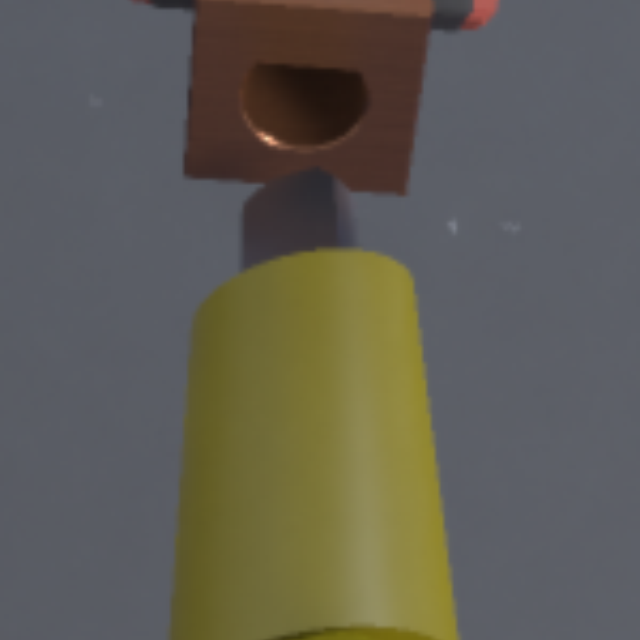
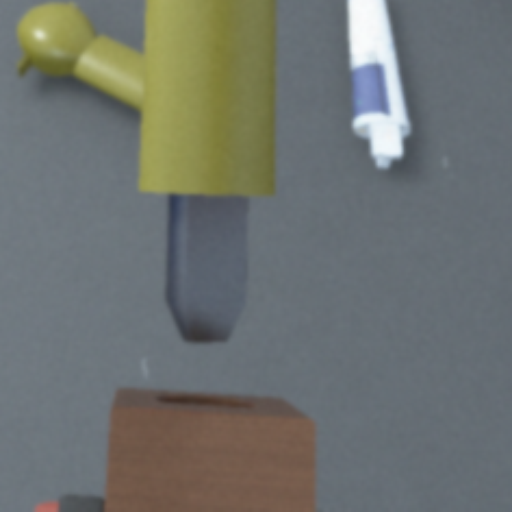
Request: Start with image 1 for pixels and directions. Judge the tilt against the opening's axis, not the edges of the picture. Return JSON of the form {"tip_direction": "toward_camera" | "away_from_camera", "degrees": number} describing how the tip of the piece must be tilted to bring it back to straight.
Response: {"tip_direction": "toward_camera", "degrees": 8}

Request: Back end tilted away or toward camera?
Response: toward

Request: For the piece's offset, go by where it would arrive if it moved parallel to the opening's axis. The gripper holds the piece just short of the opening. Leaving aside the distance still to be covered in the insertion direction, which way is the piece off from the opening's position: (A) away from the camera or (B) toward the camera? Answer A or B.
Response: A

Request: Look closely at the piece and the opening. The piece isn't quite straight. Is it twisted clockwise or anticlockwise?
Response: anticlockwise

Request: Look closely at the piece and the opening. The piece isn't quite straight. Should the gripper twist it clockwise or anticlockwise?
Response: clockwise
